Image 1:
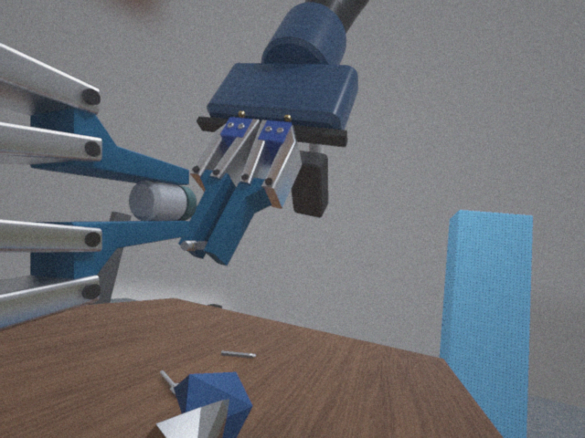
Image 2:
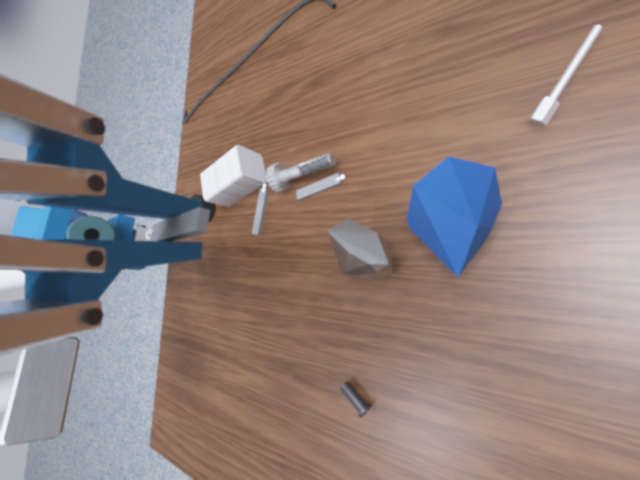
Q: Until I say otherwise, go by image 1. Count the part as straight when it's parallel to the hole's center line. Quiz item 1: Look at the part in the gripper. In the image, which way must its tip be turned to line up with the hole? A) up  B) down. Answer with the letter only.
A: B
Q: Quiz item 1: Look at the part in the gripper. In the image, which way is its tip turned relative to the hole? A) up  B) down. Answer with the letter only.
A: A
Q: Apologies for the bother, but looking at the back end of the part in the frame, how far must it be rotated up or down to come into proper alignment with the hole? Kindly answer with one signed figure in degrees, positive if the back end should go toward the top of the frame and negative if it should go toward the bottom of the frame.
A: +3.4°
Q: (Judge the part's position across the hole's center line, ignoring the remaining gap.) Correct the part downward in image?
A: No
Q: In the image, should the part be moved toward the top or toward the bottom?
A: Top
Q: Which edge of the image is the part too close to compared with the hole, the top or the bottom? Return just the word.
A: bottom
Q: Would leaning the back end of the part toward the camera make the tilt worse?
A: No
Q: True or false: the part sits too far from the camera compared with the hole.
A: True
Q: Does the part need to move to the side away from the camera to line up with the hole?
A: No
